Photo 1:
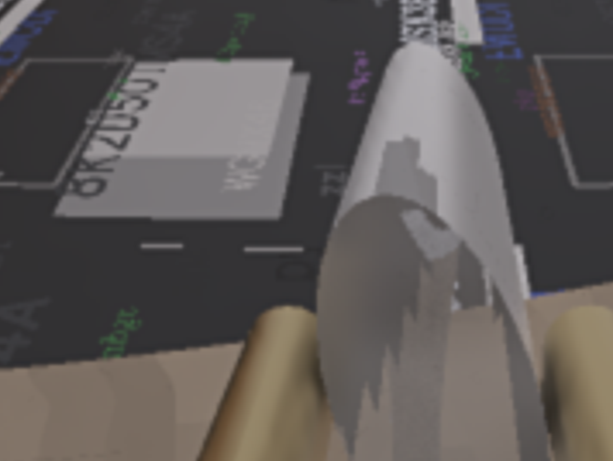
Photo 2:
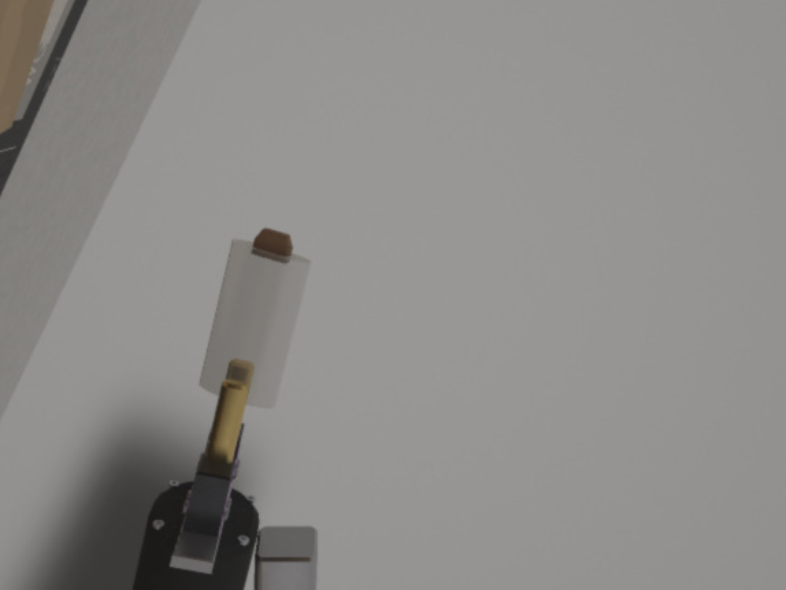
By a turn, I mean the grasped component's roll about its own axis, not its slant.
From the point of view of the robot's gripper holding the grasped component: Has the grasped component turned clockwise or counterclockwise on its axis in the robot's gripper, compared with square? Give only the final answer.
counterclockwise

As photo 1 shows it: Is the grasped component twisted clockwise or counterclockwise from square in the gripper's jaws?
counterclockwise

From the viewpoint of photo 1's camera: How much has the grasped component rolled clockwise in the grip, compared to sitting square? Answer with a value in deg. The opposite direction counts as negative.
-14

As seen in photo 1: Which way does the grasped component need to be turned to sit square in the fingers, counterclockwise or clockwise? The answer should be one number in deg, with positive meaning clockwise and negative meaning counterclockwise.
14
